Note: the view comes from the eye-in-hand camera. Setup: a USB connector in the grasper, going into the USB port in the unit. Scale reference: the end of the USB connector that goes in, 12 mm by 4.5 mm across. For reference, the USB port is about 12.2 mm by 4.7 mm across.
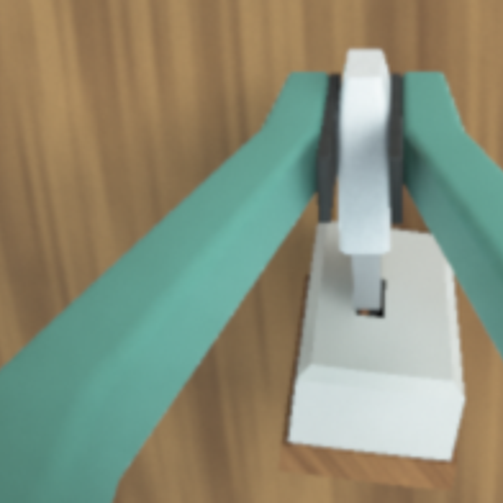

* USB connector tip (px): (367, 290)
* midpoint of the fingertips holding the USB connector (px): (366, 100)
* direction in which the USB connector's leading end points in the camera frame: [0.00, 0.93, 0.36]
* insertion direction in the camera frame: [-0.15, 0.92, 0.36]
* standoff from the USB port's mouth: 0 mm
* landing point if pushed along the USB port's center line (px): (367, 292)

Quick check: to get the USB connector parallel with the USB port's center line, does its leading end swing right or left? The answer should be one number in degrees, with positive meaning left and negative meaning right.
8

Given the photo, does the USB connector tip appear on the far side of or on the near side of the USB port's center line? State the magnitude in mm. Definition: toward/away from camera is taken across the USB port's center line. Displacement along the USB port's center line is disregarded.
far side, 1 mm

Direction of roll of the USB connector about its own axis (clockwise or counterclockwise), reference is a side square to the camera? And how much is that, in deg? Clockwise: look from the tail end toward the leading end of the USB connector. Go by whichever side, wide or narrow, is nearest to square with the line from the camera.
clockwise, 2°
